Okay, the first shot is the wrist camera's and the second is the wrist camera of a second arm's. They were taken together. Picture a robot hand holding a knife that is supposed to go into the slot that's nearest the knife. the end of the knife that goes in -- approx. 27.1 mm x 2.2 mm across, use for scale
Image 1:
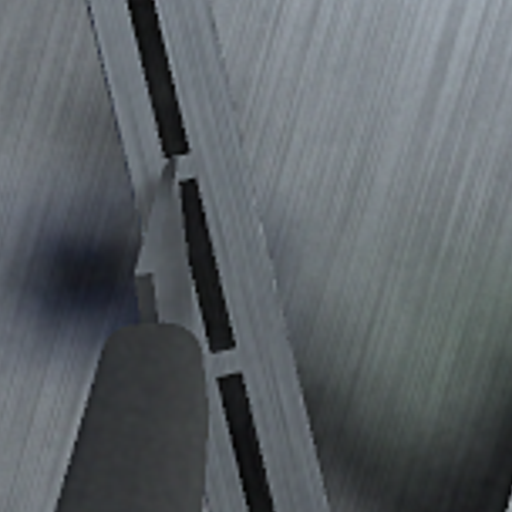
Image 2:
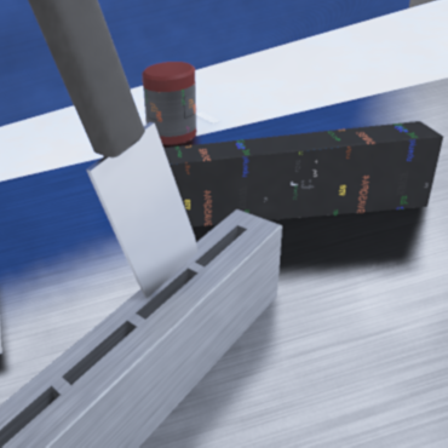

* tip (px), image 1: (182, 236)
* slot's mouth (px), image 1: (203, 265)
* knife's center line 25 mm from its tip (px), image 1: (172, 290)
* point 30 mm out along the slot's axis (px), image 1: (214, 289)
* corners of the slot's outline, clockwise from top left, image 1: (169, 183), (196, 177), (236, 348), (210, 354)
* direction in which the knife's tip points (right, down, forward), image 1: [0.08, -0.27, 0.96]
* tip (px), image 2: (172, 273)
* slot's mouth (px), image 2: (167, 292)
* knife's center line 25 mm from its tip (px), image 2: (151, 221)
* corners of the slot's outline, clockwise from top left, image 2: (135, 313), (187, 267), (198, 272), (145, 319)
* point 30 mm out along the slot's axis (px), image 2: (163, 221)
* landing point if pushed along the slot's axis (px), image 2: (172, 280)
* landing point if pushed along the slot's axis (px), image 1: (181, 235)
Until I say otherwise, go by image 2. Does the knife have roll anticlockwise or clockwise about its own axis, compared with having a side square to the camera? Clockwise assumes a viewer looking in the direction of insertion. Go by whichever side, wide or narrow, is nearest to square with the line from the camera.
anticlockwise
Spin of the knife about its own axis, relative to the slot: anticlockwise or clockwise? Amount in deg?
clockwise, 7°
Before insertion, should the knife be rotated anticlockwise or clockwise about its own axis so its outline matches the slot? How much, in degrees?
anticlockwise, 7°
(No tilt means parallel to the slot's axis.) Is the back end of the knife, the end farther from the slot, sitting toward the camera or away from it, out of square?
Toward the camera
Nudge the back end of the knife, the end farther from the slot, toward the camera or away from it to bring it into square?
Away from it
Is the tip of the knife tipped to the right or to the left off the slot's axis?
right
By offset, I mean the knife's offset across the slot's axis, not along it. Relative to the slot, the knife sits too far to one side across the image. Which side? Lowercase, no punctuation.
right
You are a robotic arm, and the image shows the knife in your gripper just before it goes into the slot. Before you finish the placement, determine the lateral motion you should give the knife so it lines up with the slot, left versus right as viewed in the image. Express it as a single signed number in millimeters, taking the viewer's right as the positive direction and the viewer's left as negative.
-2.0 mm
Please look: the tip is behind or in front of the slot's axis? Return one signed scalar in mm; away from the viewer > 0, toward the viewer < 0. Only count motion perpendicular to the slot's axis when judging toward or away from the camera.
6.0
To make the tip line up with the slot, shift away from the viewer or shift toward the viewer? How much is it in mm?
toward, 6.0 mm
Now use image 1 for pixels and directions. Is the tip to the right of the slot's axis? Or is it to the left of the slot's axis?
left
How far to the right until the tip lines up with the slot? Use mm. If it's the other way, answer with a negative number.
3.7
